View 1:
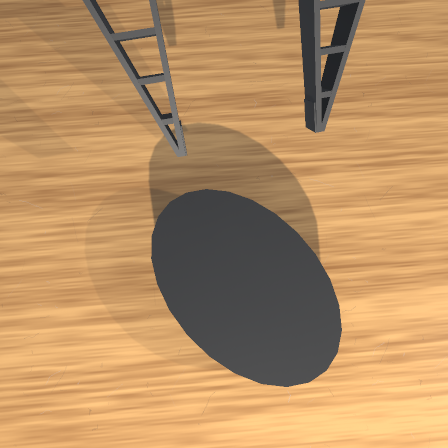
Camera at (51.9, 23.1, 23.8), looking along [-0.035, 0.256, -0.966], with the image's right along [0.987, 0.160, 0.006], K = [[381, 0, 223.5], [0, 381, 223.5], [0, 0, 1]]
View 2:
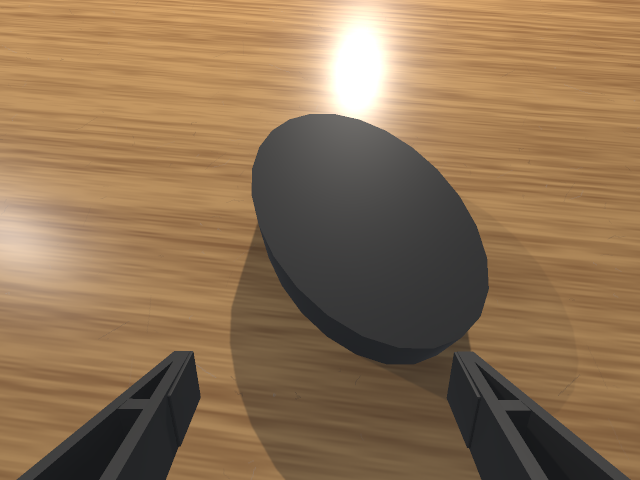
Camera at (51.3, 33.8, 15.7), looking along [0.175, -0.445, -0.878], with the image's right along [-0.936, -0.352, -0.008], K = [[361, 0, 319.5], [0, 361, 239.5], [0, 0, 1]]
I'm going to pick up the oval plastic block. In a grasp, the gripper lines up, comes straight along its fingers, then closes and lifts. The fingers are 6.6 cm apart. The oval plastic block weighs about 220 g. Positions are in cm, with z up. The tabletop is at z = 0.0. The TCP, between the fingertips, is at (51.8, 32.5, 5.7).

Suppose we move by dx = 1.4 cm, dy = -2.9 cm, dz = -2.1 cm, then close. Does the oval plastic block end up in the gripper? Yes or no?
No
